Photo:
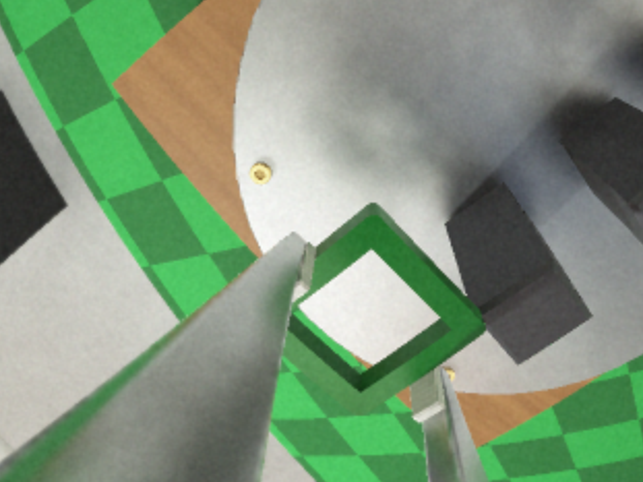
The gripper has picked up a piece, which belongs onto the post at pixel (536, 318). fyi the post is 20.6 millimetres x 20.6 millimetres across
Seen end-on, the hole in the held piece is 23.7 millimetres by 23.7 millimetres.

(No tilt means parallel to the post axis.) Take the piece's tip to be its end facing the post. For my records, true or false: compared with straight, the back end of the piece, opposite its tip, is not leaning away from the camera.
True
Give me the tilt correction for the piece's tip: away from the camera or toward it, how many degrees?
Toward the camera, 3°
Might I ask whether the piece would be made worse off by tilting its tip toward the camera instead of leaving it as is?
No
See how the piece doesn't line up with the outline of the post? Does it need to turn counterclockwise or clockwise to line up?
clockwise
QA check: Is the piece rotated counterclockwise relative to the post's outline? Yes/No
Yes
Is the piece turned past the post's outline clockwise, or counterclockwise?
counterclockwise
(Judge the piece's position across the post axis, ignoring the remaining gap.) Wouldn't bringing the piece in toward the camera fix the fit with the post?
No
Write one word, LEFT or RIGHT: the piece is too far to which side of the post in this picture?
LEFT
